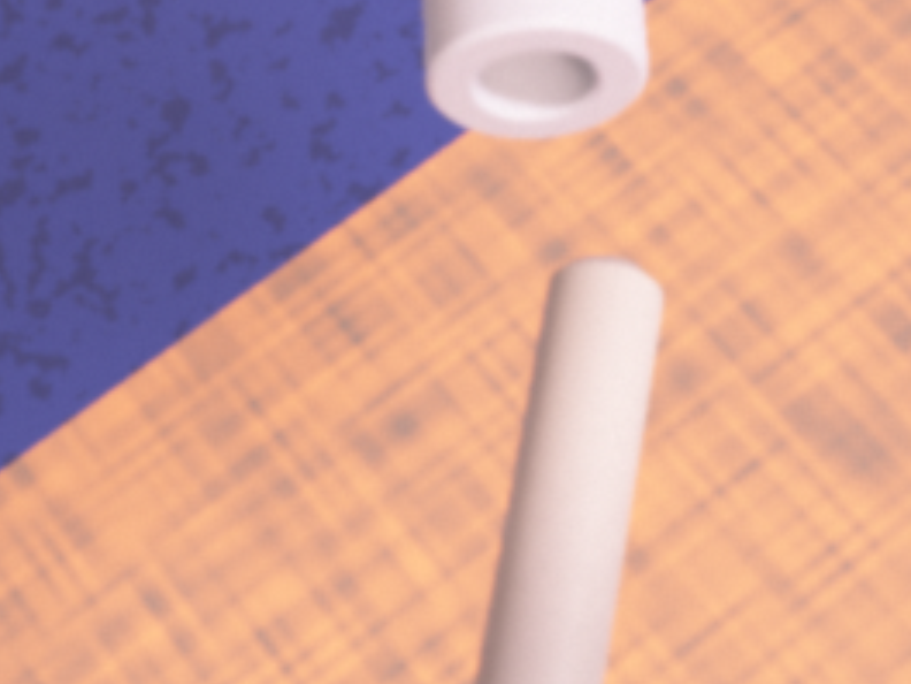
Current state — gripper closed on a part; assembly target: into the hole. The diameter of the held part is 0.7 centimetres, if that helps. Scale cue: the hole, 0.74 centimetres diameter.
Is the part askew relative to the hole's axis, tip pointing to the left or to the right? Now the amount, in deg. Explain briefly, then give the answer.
Tip at (607, 276)
20 mm back along its center line: (555, 584)
If it were straight, that would be at (629, 599)
The difference has a component of 73.2 px to the left
At about 17.79 px/mm, that's 73.2 / 17.79 = 4.1 mm
Its tail end leans asin(4.1 / 20) = 12° that way, so its tip points to the right
So: Right, 12 degrees

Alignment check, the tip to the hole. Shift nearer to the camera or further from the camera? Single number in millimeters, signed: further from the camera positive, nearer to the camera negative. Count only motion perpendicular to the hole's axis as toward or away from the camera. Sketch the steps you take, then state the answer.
Tip at (607, 276), hole at (537, 85)
Gap along the axis ≈ 12.0 mm
Pushed straight in, it lands at (595, 98)
Its miss has a component of 17.4 px further from the camera
Scale that way ≈ 8.49 px/mm
Offset = 17.4 / 8.49 = 2.0 mm
So: -2.0

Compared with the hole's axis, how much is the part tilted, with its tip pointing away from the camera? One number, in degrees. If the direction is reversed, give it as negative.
6

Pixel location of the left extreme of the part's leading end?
(569, 272)

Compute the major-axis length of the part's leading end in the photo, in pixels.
78 px

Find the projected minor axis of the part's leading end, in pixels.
40 px

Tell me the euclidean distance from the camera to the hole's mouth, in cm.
11.3 cm

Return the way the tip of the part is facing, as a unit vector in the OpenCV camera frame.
[0.17, -0.91, 0.37]

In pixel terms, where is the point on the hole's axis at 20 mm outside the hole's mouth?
(554, 393)
